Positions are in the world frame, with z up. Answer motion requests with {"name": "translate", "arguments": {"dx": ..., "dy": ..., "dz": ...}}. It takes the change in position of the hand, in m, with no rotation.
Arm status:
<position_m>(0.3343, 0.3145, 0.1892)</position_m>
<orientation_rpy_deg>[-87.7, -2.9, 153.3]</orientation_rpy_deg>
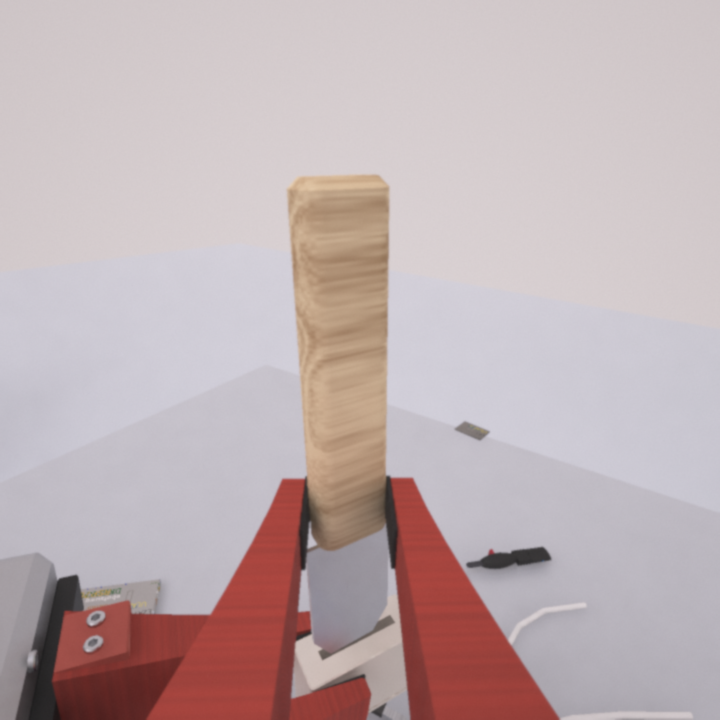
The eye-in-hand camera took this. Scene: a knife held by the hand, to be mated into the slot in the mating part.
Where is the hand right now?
(0.3343, 0.3145, 0.1892)
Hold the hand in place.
{"name": "translate", "arguments": {"dx": 0.0000, "dy": 0.0000, "dz": 0.0000}}
